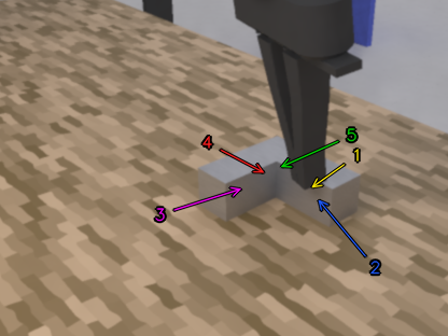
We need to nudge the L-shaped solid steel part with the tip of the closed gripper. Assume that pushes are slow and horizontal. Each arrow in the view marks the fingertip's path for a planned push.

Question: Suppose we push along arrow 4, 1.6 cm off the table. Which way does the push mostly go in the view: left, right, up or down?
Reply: right

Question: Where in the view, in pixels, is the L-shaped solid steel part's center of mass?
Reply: [278, 180]

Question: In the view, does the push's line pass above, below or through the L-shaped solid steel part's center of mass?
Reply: Through it

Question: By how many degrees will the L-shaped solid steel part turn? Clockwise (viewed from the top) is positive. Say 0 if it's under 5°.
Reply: 0
